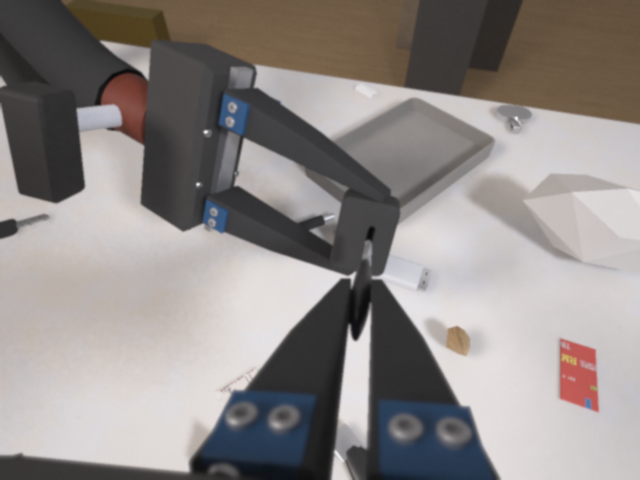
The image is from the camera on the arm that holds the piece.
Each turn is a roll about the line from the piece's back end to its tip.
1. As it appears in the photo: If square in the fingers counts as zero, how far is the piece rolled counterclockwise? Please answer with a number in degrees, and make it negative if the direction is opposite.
0
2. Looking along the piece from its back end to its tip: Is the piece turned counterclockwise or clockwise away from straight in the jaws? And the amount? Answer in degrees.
0 degrees
